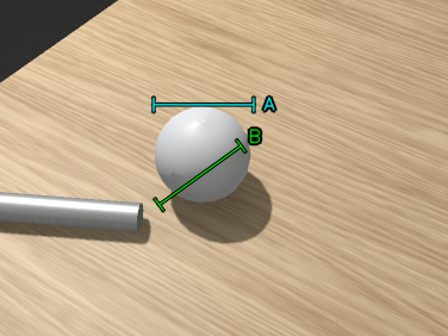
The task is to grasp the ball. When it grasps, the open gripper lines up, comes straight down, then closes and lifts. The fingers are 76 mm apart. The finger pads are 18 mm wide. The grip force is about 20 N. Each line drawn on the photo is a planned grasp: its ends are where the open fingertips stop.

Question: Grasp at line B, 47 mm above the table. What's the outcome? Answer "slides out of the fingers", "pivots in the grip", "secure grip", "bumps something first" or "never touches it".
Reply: bumps something first
